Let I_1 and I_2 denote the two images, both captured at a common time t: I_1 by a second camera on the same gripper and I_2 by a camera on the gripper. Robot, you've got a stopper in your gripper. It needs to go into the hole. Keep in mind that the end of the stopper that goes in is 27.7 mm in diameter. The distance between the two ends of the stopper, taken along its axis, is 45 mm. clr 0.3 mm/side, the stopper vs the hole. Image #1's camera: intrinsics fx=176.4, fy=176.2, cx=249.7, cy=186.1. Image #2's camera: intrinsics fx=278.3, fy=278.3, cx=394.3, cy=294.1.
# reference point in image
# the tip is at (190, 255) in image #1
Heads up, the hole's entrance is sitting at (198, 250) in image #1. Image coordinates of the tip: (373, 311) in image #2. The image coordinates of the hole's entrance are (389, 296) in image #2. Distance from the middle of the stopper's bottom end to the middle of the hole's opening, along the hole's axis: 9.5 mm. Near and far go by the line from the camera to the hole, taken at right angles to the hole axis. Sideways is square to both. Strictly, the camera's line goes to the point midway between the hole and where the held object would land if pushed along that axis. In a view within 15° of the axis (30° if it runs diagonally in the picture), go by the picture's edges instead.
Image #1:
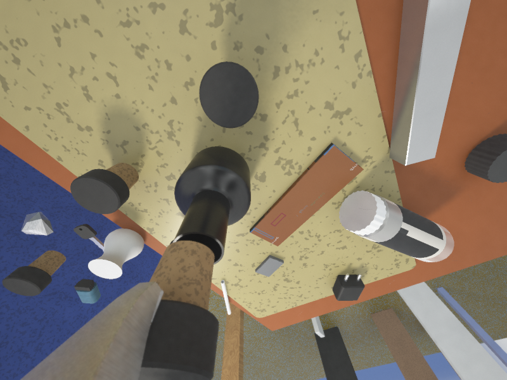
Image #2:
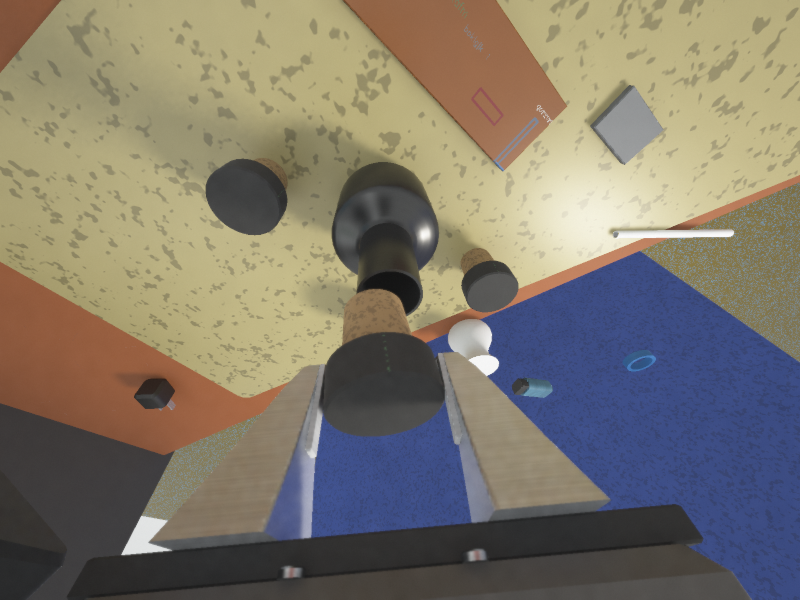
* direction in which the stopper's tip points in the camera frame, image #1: [-0.01, -0.58, 0.82]
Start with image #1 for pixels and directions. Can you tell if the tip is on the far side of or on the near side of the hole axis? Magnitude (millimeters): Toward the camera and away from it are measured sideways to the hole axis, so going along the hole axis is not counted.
near side, 6.6 mm
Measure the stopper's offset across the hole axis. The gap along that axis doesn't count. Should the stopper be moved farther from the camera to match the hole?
Yes
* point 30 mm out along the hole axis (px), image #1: (182, 304)
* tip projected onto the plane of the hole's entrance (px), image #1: (194, 242)
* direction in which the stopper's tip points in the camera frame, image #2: [-0.15, -0.64, 0.75]
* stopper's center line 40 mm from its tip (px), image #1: (159, 359)
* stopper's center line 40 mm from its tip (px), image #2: (384, 396)
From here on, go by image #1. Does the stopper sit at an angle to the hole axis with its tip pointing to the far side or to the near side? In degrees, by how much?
near side, 5°
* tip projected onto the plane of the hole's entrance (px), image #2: (373, 297)
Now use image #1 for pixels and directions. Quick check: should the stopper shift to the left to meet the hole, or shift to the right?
It should shift to the right.
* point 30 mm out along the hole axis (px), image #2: (393, 347)
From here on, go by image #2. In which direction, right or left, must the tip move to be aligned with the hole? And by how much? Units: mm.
right, 7.4 mm
